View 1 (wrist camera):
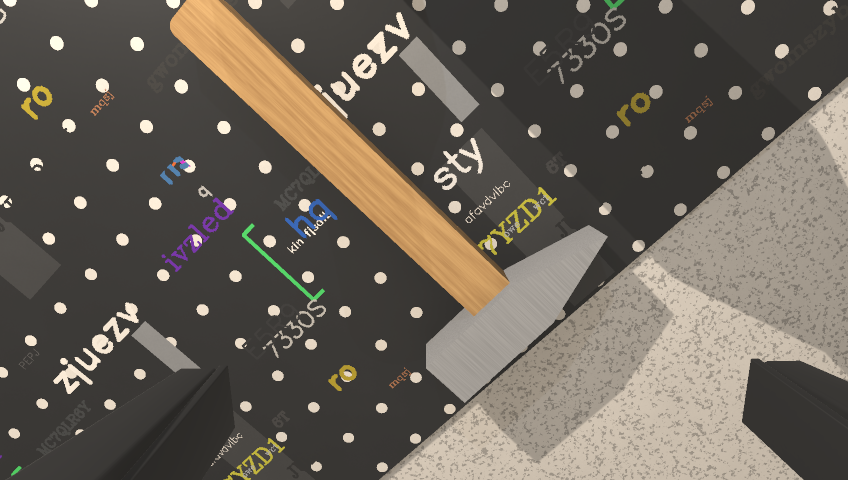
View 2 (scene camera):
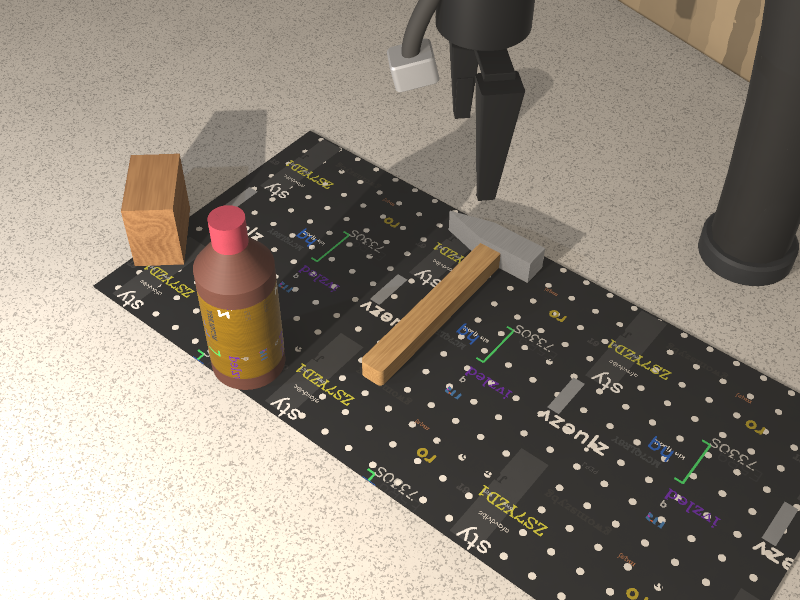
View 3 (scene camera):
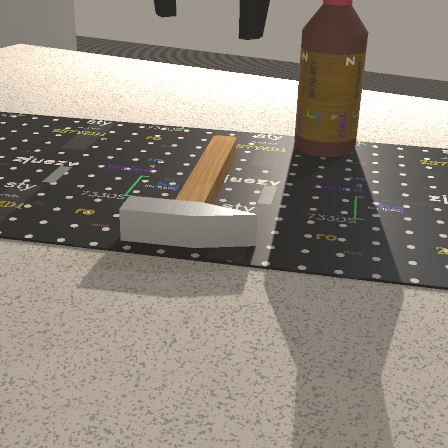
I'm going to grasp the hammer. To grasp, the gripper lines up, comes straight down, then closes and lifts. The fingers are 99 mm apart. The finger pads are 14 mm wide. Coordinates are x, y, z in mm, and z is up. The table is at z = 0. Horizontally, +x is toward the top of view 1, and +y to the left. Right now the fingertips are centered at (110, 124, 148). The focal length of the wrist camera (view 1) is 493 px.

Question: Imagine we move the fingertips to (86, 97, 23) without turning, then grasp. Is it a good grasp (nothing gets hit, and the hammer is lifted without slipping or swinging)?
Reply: Yes.

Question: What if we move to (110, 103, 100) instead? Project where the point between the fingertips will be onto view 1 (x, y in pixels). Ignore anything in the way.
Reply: (538, 304)

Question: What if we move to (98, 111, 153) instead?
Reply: (554, 465)

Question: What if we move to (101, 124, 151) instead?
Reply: (487, 446)

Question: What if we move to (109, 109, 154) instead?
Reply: (569, 413)

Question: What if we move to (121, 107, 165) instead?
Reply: (609, 389)
